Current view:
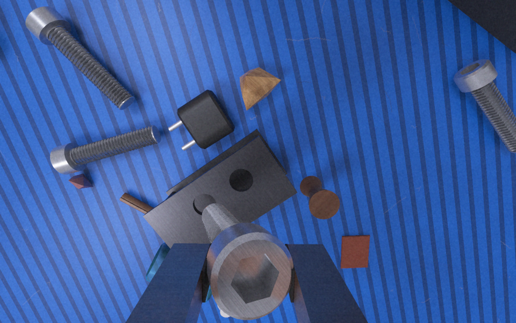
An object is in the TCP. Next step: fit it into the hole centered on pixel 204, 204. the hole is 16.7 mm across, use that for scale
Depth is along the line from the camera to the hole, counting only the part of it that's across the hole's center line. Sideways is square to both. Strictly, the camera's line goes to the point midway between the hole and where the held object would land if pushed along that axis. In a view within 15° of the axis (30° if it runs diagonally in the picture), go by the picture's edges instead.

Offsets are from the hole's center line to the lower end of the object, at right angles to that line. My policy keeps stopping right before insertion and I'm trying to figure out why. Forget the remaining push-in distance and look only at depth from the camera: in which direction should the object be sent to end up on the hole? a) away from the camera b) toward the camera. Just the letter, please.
a
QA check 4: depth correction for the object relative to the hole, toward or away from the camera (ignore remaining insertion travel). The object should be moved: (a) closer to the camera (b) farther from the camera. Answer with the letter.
b
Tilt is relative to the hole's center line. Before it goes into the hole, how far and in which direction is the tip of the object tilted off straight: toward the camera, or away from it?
17.7° away from the camera
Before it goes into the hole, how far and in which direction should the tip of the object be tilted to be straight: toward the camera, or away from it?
17.7° toward the camera
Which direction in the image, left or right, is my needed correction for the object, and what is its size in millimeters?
Left, 8.6 mm
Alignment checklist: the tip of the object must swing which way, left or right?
right
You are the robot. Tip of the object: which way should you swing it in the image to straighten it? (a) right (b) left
a
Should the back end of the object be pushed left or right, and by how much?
Left, 9.9°
